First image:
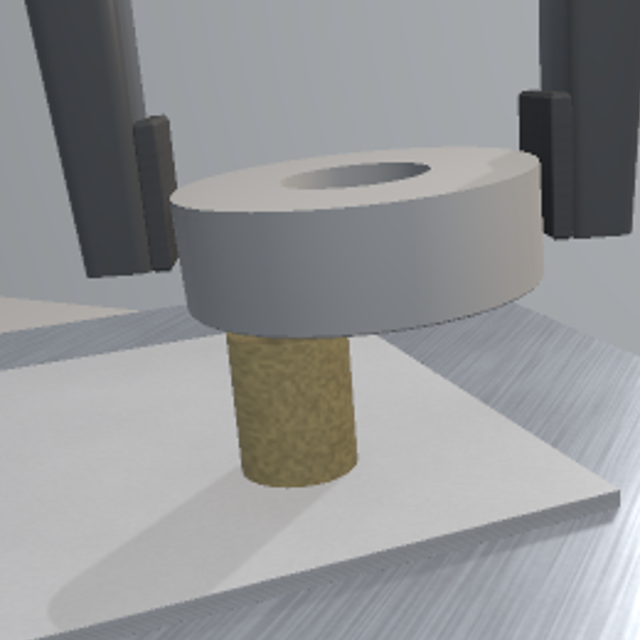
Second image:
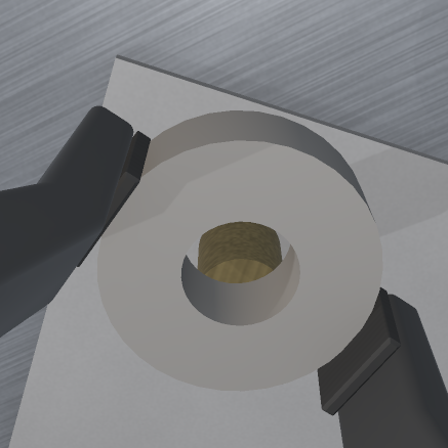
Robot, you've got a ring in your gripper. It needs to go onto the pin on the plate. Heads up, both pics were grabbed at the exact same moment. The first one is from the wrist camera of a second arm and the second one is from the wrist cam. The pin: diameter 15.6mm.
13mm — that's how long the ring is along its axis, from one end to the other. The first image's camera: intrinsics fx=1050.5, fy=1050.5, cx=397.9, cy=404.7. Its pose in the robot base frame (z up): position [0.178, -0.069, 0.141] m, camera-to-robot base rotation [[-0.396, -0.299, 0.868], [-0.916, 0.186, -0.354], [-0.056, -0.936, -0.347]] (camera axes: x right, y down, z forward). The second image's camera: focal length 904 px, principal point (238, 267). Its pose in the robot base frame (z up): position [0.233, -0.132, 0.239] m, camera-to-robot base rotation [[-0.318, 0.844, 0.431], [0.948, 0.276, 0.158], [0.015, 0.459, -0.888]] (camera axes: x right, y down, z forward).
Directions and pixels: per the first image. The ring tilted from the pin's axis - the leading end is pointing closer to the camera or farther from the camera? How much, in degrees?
0°
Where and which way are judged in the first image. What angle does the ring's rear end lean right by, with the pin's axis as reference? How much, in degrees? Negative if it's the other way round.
-2
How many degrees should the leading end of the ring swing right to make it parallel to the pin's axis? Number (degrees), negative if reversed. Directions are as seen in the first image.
-2
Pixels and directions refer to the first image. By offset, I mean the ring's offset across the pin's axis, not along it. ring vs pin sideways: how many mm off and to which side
10 mm, right
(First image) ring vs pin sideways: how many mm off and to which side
10 mm, right
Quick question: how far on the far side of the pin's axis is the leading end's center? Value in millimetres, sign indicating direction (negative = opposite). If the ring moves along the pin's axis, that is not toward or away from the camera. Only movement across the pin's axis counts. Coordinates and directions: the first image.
-12
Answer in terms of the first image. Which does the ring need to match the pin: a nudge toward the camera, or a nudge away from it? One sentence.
It needs a nudge away from the camera.
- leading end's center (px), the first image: (366, 285)
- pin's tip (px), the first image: (286, 326)
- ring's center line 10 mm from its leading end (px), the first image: (356, 198)
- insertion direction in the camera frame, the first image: [0.06, 0.94, 0.35]
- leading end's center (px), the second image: (237, 235)
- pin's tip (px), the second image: (241, 299)
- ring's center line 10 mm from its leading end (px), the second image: (240, 266)
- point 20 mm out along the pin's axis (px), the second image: (243, 364)
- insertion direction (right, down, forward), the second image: [-0.01, -0.46, 0.89]
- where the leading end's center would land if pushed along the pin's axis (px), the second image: (236, 216)
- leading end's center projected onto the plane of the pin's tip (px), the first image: (370, 347)
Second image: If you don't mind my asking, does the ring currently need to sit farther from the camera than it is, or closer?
farther
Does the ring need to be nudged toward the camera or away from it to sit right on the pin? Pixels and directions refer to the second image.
Away from it
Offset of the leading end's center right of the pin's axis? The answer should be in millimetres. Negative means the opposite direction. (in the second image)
0
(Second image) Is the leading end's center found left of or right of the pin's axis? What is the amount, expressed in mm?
0 mm
